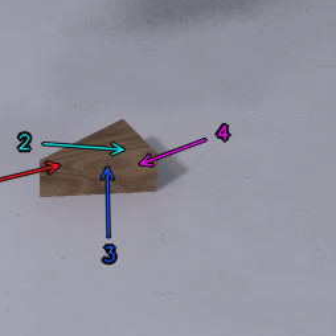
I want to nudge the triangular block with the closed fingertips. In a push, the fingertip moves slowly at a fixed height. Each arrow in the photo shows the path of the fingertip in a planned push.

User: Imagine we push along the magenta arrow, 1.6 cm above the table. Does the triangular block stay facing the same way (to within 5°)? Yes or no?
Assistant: No
